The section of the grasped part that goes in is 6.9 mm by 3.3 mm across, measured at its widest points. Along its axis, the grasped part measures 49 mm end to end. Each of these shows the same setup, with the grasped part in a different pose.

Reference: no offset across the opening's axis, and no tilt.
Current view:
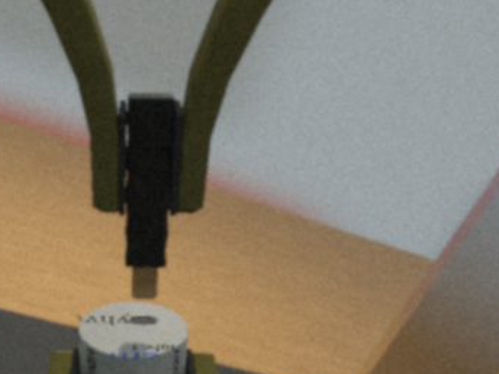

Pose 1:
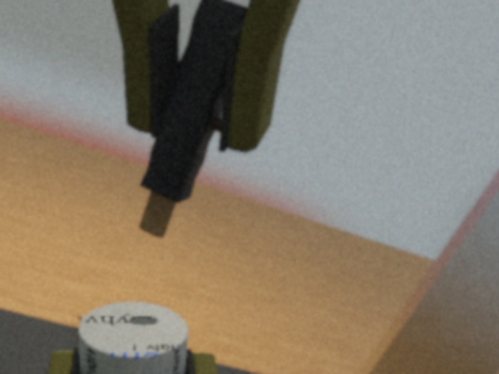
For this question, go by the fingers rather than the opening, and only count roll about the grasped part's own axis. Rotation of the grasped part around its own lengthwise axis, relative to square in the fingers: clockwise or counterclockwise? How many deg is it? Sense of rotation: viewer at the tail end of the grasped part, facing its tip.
0°
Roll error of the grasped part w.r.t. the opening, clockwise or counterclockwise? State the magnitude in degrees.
26° clockwise
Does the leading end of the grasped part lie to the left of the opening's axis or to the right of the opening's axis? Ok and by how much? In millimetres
1.2 mm right
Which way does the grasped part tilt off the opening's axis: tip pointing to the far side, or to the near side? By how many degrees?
1° to the far side

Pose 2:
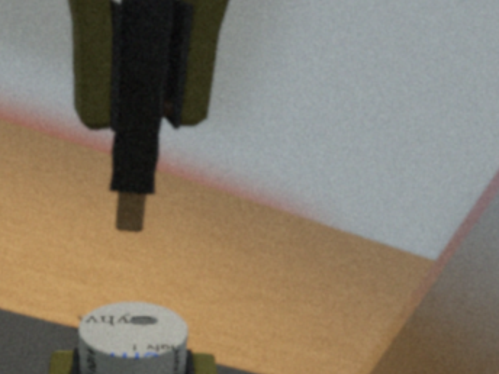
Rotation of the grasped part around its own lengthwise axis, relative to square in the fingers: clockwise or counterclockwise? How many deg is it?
16° clockwise
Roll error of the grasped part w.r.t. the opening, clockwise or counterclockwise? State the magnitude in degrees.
2° clockwise
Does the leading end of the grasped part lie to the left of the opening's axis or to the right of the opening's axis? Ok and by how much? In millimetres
4.2 mm left
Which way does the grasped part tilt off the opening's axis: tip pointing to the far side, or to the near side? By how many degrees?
2° to the far side

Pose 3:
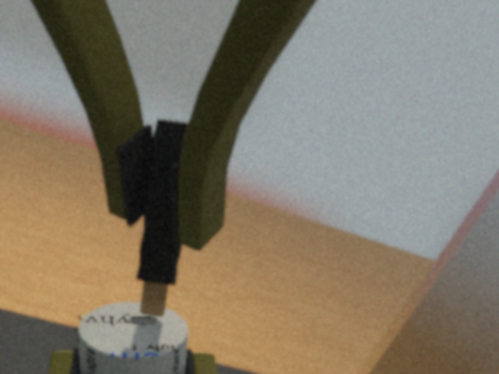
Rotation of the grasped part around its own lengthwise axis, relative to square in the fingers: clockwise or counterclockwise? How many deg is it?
28° counterclockwise
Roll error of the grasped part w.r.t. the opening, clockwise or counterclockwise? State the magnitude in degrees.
8° clockwise
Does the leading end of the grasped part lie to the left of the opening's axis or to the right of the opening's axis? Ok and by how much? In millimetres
2.2 mm right
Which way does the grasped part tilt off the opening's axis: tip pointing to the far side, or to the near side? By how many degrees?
7° to the near side

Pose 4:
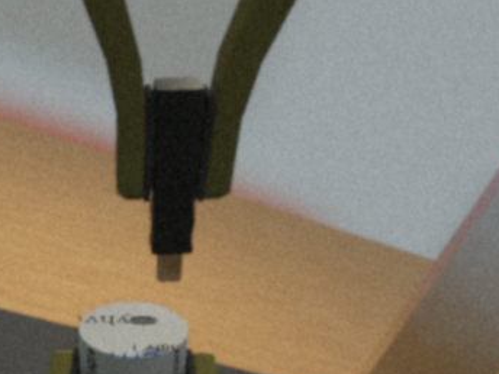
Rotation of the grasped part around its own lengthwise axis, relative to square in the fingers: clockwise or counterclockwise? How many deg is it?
0°
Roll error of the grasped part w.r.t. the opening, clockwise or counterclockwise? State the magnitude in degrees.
3° counterclockwise
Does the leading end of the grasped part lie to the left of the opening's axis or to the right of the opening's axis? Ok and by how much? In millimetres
6.3 mm right
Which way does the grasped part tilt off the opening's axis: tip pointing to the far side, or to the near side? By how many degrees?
9° to the far side

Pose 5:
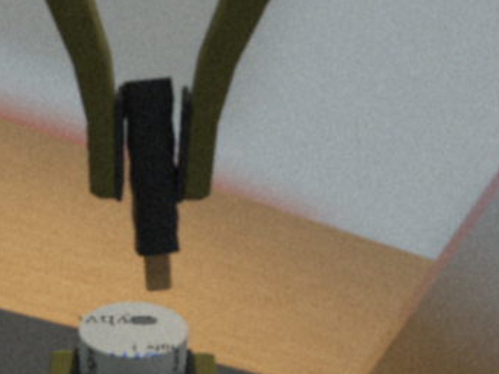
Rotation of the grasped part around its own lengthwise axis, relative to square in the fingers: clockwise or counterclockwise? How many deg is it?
11° counterclockwise
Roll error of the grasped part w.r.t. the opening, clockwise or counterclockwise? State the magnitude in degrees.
8° counterclockwise
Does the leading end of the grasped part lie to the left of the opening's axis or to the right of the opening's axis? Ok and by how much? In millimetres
3.8 mm right
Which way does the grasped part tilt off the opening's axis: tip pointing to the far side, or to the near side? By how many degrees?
6° to the near side

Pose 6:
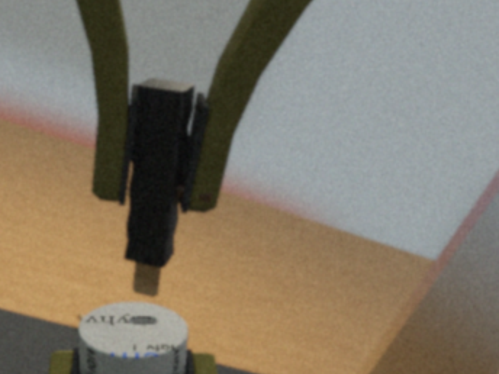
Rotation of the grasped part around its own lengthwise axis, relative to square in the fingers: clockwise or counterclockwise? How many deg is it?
20° clockwise
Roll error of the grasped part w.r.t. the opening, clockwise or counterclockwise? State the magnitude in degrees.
20° clockwise
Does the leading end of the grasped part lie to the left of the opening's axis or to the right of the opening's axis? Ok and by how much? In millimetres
0.2 mm right
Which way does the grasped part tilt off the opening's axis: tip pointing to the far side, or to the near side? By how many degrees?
5° to the far side
